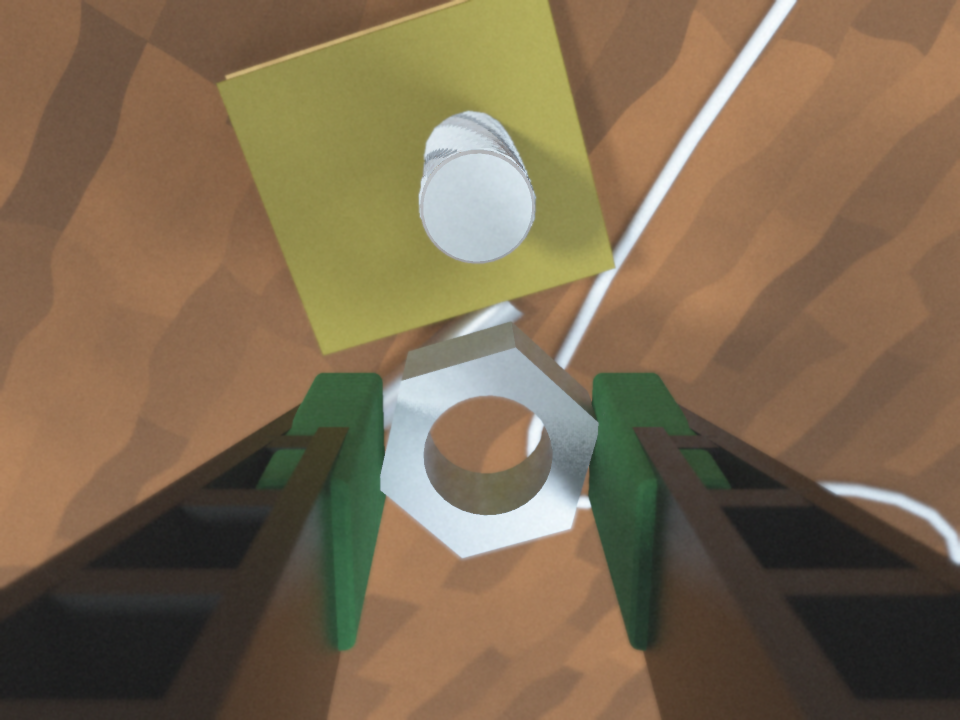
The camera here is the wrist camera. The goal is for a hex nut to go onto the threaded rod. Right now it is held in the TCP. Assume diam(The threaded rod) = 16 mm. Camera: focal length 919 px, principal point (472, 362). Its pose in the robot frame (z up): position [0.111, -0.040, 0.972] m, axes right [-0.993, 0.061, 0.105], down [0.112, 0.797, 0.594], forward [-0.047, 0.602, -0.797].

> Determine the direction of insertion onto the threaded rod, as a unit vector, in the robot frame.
[-0.06, 0.26, -0.96]

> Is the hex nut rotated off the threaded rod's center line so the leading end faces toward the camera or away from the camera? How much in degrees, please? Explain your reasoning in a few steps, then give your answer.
If it were straight, the hex nut would be seen about 25° from end-on
It's seen about 20° from end-on
Its tail end leans 25 - 20 = 5° toward the camera, so its leading end points away from the camera
Final answer: 5° away

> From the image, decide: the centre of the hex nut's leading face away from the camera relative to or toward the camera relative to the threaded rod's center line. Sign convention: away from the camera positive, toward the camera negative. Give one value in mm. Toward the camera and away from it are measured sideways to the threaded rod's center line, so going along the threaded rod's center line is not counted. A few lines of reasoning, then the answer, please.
Leading end at (486, 419), threaded rod at (477, 208)
Gap along the axis ≈ 3.7 mm
Pushed straight on, it lands at (485, 408)
Its miss has a component of 199.2 px away from the camera
Scale that way ≈ 6.82 px/mm
Offset = 199.2 / 6.82 = 29.2 mm
Final answer: 29.2

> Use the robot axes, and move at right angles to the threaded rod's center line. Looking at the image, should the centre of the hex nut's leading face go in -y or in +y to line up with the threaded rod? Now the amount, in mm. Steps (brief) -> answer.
Move right ≈ 2.1 mm, along [-1.00, -0.04, 0.05]
Move away from the camera ≈ -29.2 mm, along [-0.03, 0.96, 0.26]
y: 2.1 × -0.04 + -29.2 × 0.96 = -28.1 mm
Final answer: 28.1 mm -y

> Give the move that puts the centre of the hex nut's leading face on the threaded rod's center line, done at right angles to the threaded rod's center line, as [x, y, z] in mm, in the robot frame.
[-1.4, -28.3, -7.6]
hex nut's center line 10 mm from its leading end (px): (487, 446)
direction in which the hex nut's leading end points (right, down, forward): [0.00, -0.29, 0.96]
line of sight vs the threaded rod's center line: 12°
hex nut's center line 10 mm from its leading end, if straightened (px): (489, 452)
